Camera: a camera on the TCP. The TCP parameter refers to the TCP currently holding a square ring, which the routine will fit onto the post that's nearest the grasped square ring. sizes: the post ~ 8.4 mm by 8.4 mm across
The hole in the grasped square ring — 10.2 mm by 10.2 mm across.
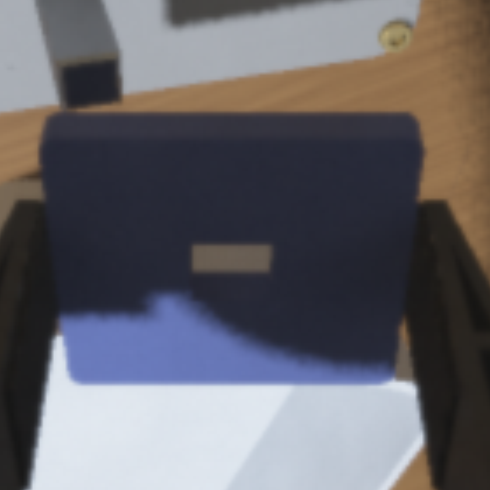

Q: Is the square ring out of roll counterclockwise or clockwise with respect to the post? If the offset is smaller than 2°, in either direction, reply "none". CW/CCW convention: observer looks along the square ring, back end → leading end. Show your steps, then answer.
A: Across its leading end, its midline runs from [59, 243] to [403, 243]
Matched to the post, that would run from [58, 241] to [403, 245]
So it's rolled about 1° counterclockwise
=> none
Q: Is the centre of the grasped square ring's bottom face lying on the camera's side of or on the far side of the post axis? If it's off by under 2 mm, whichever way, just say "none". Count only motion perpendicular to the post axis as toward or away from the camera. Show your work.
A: Leading end at [231, 243], post at [91, 84]
Gap along the axis ≈ 18.8 mm
Pushed straight on, it lands at [196, 154]
Its miss has a component of 100.2 px away from the camera
Scale that way ≈ 5.7 px/mm
Offset = 100.2 / 5.7 = 17.6 mm
=> Far side
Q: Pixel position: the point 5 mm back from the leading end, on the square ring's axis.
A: [231, 272]
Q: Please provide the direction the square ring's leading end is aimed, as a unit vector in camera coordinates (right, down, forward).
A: [0.00, -0.58, 0.81]
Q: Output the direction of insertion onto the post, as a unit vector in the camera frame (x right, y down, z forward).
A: [-0.26, -0.53, 0.81]
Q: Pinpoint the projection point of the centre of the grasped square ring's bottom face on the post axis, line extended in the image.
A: [116, 173]
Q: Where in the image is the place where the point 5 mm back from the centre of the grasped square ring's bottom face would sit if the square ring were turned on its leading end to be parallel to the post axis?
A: [241, 270]
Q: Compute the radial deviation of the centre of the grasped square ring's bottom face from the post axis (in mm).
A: 20.5 mm
